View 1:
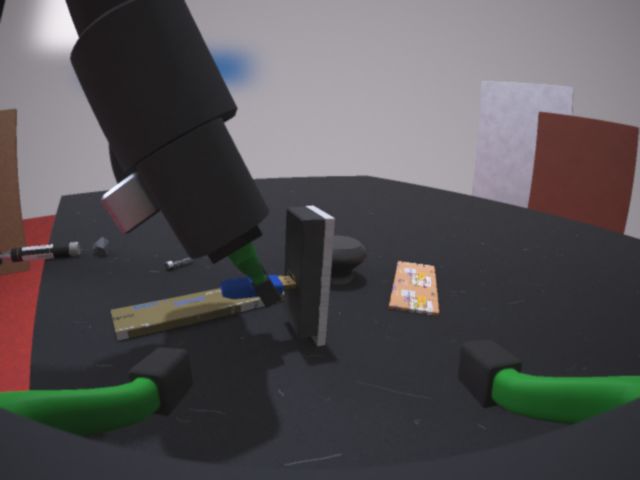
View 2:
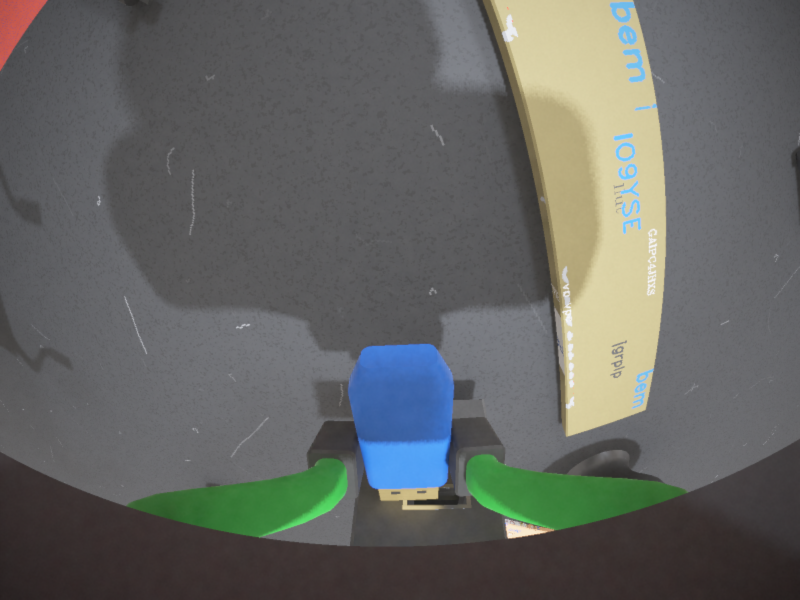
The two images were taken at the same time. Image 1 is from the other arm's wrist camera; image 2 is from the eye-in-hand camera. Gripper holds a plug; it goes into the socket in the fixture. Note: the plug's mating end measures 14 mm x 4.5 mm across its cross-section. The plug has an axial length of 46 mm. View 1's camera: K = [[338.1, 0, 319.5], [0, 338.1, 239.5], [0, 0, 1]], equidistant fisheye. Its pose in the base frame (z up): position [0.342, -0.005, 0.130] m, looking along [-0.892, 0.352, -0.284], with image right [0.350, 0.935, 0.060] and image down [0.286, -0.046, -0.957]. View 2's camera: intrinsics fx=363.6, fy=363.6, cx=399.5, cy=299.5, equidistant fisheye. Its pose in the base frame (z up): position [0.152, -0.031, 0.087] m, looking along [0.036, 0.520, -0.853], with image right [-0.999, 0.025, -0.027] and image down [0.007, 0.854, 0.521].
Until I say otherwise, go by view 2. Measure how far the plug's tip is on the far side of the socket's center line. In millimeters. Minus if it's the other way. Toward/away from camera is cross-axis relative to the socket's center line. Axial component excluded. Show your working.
View 2: tip at (409, 492), socket at (436, 496)
View 1: tip at (293, 283), socket at (290, 277)
Let g be the gap along the axis, d the offset away from view 2's camera, and s the offset to the right in view 2
s ≈ -6.9 mm
In view 2 it looks 0.3 mm out along the axis: 0.47 g + 0.88 d + 0.07 s = 0.3
In view 1 it looks -1.2 mm out along the axis: 0.96 g + 0.12 d + 0.23 s = -1.2
Solving: g = 0.3 mm, d = 0.7 mm
=> +0.7
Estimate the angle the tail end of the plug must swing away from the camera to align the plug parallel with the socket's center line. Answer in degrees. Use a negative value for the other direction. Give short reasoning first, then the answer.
Tip at (409, 492)
30 mm back along its center line: (403, 418)
If it were straight, that would be at (408, 418)
The difference has a component of 0.1 px towards the camera
At about 3.99 px/mm, that's 0.1 / 3.99 = 0.0 mm
Its tail end leans asin(0.0 / 30) = 0° that way
=> 0
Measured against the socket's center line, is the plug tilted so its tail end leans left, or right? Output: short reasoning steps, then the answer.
Tip at (409, 492)
30 mm back along its center line: (403, 418)
If it were straight, that would be at (408, 418)
The difference has a component of 4.7 px left
At about 5.27 px/mm, that's 4.7 / 5.27 = 0.9 mm
Its tail end leans asin(0.9 / 30) = 2° that way, so its tip points right
=> Left
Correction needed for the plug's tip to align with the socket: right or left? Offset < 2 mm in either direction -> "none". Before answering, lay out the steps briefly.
Tip at (409, 492), socket at (436, 496)
Gap along the axis ≈ 0.4 mm
Pushed straight in, it lands at (409, 493)
Its miss has a component of 27.7 px left
Scale that way ≈ 4.01 px/mm
Offset = 27.7 / 4.01 = 6.9 mm
=> Right
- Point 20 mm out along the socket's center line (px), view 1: (260, 279)
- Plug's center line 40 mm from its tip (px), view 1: (230, 288)
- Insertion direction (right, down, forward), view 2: [0.02, 0.85, 0.52]
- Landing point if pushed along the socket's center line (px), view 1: (293, 283)
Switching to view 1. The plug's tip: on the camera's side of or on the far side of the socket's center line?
Camera's side
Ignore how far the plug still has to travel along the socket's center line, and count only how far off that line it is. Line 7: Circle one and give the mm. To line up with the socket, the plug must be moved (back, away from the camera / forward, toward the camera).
Back, away from the camera, 5.8 mm
